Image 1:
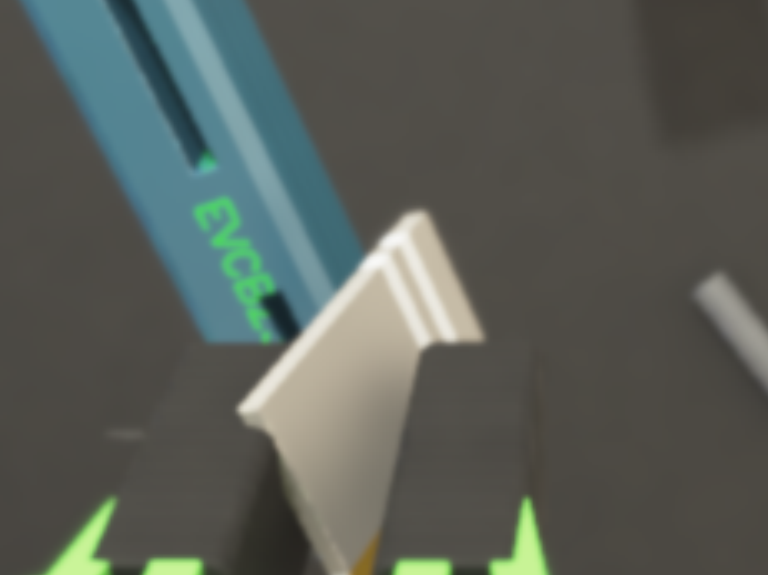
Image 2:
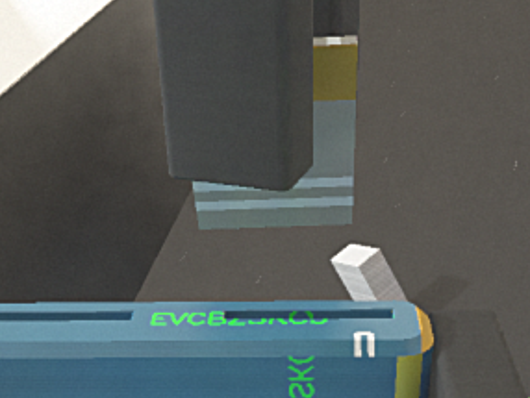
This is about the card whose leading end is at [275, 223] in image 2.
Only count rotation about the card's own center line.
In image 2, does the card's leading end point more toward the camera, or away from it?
away
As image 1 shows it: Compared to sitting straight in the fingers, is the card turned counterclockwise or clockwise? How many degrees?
21° counterclockwise
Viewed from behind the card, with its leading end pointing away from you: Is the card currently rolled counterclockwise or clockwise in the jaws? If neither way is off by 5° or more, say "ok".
counterclockwise
